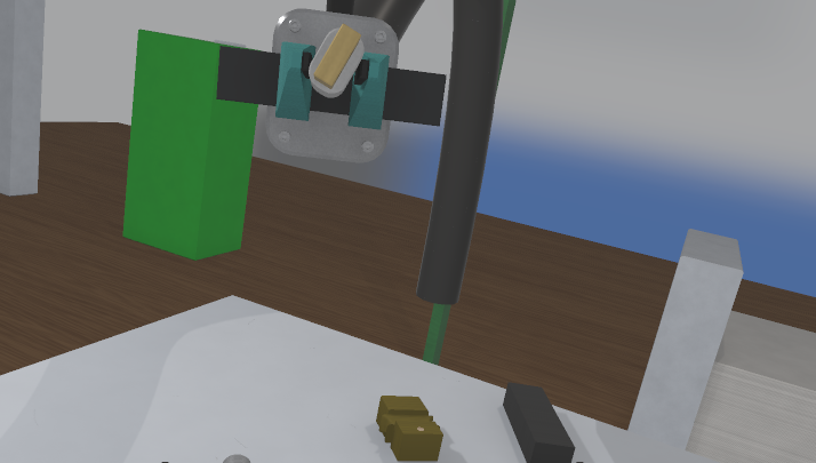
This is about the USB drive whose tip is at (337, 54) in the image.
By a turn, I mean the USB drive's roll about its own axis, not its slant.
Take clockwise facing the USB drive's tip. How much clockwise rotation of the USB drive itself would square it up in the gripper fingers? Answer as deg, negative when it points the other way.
-25
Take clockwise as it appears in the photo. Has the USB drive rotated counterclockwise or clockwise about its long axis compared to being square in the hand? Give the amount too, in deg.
clockwise, 25 deg
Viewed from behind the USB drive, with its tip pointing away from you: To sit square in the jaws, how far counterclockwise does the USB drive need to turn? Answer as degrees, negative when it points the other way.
-25
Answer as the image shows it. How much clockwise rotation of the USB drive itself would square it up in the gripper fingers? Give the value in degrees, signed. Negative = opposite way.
-25
